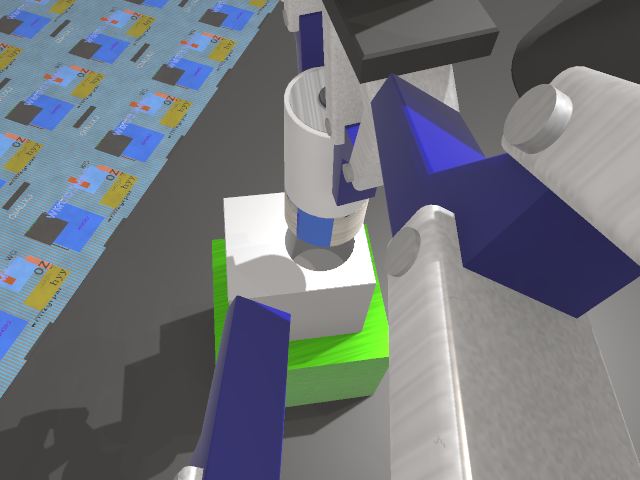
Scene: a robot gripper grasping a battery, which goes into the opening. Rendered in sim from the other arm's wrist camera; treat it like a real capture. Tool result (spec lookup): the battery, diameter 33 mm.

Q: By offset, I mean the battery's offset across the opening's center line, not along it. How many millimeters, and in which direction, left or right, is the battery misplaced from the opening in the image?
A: 1.3 mm, right

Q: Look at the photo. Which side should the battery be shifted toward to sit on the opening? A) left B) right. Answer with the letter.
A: A

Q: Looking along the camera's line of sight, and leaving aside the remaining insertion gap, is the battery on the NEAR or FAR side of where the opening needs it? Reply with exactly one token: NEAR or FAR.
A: NEAR

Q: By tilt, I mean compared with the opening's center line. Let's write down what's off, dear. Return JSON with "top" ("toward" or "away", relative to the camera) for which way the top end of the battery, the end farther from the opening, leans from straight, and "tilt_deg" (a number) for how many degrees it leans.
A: {"top": "away", "tilt_deg": 2}

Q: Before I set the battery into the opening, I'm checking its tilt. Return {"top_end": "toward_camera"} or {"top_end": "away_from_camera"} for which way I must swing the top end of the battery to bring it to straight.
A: {"top_end": "toward_camera"}

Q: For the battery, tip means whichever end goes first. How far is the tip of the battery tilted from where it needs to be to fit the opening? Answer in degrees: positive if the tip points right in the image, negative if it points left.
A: -2°

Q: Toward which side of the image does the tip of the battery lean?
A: Left
